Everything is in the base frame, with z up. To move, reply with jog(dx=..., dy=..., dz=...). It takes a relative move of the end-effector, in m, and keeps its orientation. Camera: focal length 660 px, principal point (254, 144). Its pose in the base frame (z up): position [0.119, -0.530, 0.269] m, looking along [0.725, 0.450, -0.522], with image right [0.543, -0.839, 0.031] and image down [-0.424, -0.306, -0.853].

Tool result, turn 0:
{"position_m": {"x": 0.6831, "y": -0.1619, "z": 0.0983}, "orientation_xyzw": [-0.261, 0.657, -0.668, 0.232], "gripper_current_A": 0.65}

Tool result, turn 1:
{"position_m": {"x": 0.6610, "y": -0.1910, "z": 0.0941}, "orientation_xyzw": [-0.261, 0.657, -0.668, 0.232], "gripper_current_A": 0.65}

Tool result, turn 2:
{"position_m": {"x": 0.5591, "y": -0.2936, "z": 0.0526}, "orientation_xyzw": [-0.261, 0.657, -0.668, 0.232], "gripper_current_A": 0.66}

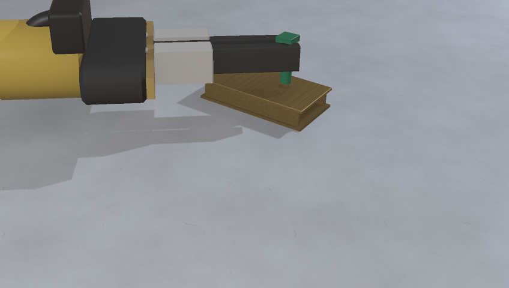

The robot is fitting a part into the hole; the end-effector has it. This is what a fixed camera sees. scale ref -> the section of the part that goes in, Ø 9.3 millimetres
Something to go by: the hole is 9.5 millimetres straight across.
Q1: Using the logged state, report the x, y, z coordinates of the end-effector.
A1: {"x": 0.5591, "y": -0.2936, "z": 0.0526}
